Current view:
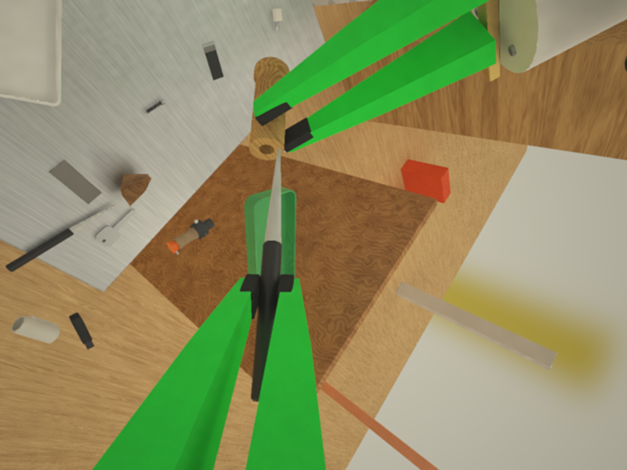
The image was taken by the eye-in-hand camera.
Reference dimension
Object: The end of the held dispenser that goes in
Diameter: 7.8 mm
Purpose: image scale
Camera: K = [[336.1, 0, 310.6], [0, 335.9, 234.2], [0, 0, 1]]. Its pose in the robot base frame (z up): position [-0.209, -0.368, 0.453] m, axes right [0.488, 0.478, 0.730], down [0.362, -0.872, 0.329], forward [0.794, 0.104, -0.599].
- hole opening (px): [266, 149]
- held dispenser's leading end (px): [279, 149]
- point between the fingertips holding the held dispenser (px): [270, 286]
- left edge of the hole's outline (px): [259, 148]
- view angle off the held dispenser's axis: 54°
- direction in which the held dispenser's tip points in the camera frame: [0.02, -0.93, 0.37]
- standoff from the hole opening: 5.3 mm
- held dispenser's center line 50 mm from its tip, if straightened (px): [274, 237]
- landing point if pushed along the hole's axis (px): [279, 141]
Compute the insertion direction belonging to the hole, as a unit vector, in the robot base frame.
[0.00, 0.84, -0.55]
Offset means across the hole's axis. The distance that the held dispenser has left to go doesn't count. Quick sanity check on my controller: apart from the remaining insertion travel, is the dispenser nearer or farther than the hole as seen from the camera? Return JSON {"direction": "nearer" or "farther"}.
{"direction": "nearer"}
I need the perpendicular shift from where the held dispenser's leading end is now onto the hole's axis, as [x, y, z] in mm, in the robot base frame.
[2.3, -5.4, -8.4]
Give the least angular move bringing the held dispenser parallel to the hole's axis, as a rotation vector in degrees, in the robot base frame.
[-2, -1, -1]
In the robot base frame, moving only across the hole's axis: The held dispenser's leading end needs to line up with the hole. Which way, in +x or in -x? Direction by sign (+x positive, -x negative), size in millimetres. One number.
2.3
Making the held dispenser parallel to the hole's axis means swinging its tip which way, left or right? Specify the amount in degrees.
left, 1°
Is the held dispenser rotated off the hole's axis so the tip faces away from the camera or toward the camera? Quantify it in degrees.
toward, 3°
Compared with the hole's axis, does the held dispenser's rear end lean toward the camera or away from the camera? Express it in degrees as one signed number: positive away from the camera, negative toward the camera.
3
